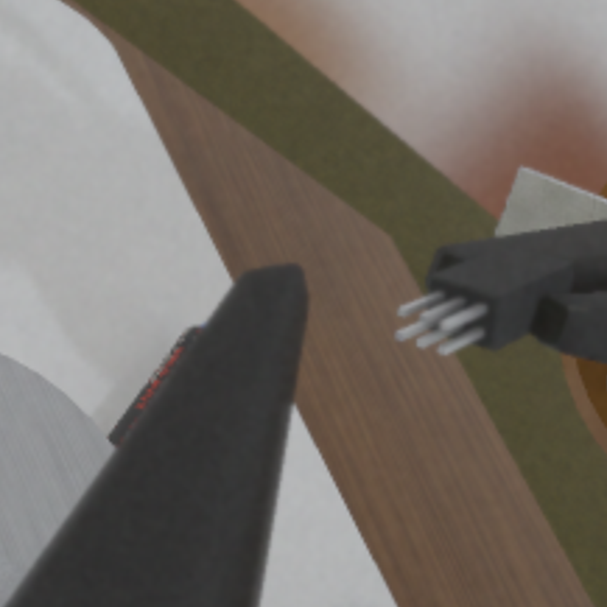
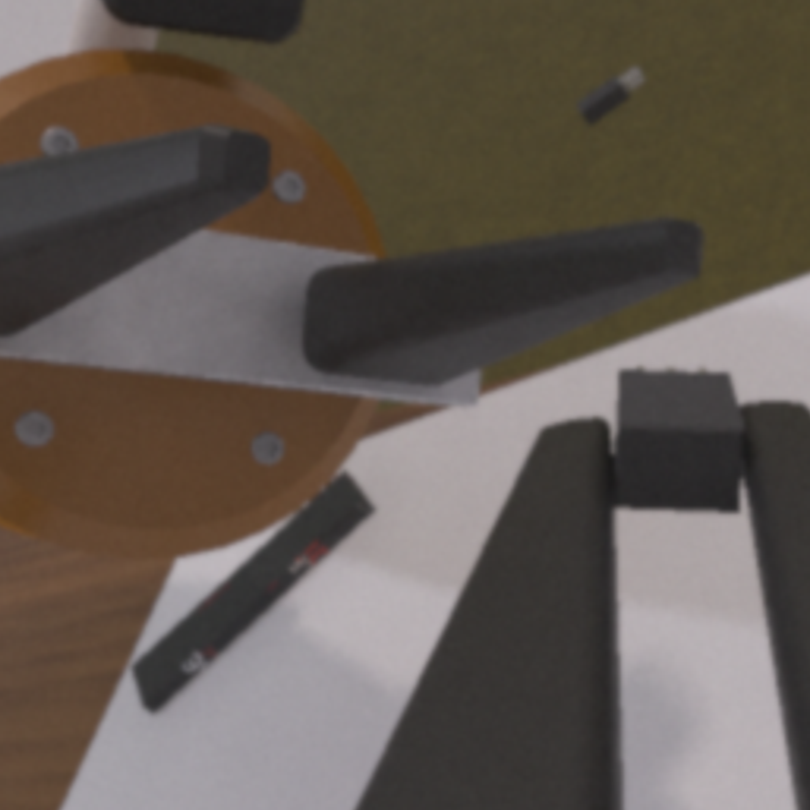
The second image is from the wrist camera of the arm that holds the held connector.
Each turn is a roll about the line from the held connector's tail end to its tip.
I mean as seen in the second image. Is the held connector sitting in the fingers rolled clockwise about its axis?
Yes
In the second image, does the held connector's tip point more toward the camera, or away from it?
Away
